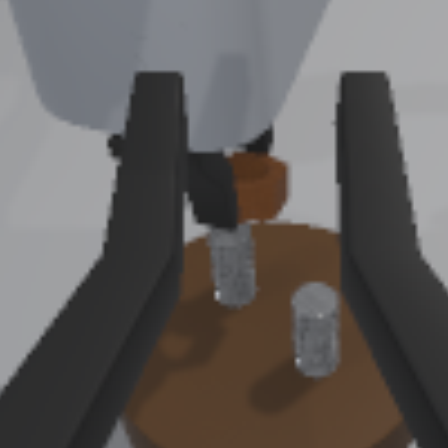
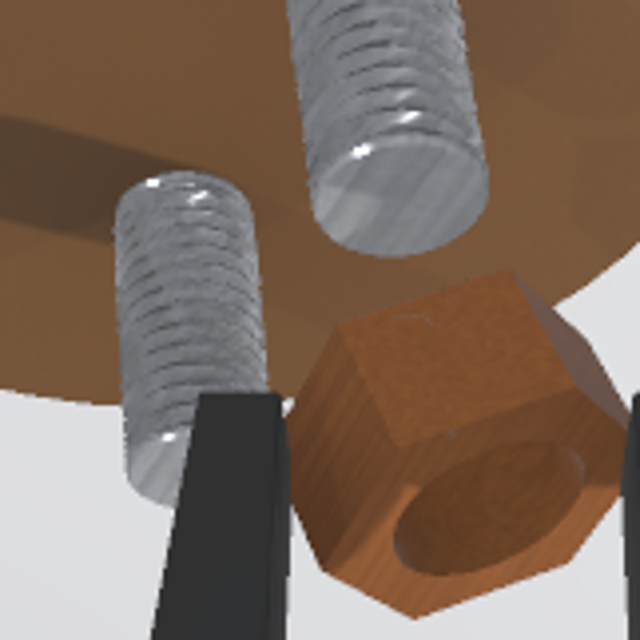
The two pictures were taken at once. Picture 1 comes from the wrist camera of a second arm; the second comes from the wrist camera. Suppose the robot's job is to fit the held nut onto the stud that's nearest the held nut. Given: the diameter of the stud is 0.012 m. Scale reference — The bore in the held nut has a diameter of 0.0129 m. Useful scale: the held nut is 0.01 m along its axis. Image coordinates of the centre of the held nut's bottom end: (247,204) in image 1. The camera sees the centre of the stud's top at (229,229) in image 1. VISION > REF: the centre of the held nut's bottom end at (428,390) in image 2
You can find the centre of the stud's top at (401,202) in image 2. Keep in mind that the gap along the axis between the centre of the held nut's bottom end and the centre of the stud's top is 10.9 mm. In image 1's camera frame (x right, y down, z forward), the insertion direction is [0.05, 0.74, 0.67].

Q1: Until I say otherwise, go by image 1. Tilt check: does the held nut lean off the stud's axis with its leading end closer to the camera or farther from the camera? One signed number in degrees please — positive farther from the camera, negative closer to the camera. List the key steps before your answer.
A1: If it were straight, the held nut would be seen about 45° from end-on
It's seen about 60° from end-on
Its rear end leans 60 - 45 = 15° farther from the camera, so its leading end points closer to the camera
Answer: -15
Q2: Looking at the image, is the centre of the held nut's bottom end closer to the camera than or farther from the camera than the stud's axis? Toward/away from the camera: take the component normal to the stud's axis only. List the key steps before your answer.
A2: Image 1: leading end at (247,204), stud at (229,229)
Image 2: leading end at (428,390), stud at (401,202)
Let g be the gap along the axis, d the offset away from image 1's camera, and s the offset to the right in image 1
s ≈ 5.4 mm
In image 1 it looks 6.0 mm out along the axis: 0.69 g + 0.72 d - 0.01 s = 6.0
In image 2 it looks 12.0 mm out along the axis: 0.76 g - 0.23 d + 0.61 s = 12.0
Solving: g = 10.9 mm, d = -2.0 mm
Answer: closer
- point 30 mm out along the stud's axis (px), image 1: (220,146)
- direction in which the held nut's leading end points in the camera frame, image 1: [0.02, 0.89, 0.45]
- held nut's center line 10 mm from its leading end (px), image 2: (488,508)
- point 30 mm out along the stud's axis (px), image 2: (460,608)
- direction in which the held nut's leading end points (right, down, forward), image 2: [-0.38, -0.77, 0.52]
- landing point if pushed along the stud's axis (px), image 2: (409,258)
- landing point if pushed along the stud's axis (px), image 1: (249,232)
